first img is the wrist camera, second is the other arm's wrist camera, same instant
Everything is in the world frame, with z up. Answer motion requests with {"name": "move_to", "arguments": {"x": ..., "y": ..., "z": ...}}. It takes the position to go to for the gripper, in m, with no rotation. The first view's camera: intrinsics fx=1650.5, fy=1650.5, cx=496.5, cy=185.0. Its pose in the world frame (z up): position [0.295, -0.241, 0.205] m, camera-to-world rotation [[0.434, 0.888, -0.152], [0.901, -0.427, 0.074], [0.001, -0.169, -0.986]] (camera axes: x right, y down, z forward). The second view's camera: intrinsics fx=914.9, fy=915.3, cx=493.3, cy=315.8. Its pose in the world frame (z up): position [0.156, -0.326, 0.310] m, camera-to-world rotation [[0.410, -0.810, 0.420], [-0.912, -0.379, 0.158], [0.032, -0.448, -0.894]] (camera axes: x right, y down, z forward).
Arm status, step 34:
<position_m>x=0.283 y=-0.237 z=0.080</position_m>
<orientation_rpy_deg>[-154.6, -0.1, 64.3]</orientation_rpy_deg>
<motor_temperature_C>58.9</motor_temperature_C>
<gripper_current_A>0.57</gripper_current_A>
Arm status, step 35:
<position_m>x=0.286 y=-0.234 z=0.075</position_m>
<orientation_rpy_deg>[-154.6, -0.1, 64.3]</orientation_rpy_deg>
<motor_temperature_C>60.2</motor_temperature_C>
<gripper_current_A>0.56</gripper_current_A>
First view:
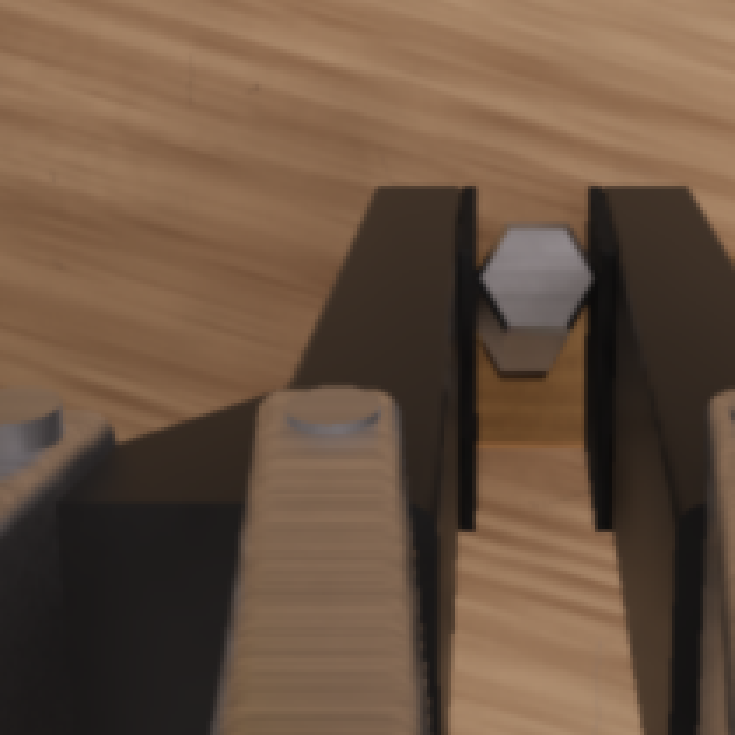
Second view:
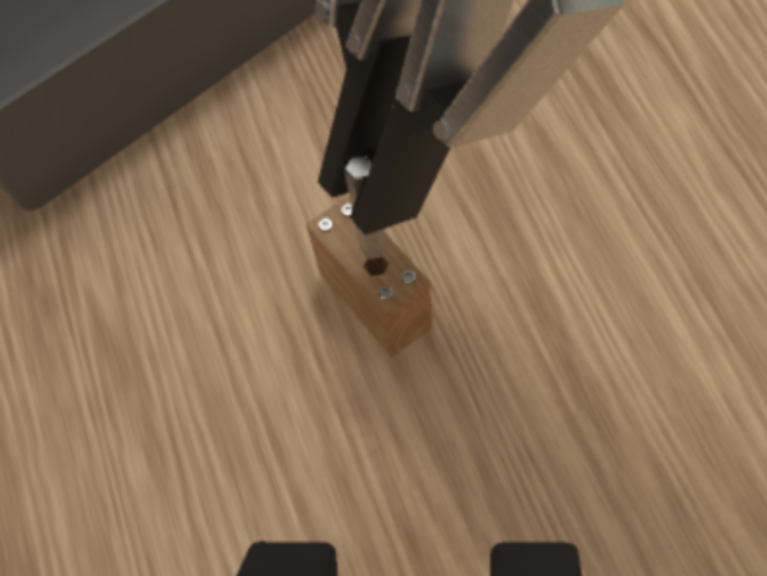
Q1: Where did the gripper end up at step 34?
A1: x=0.283 y=-0.237 z=0.080

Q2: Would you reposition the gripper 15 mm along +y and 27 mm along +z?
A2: {"name": "move_to", "arguments": {"x": 0.286, "y": -0.219, "z": 0.102}}

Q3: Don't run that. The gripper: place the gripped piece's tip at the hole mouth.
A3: {"name": "move_to", "arguments": {"x": 0.286, "y": -0.234, "z": 0.064}}
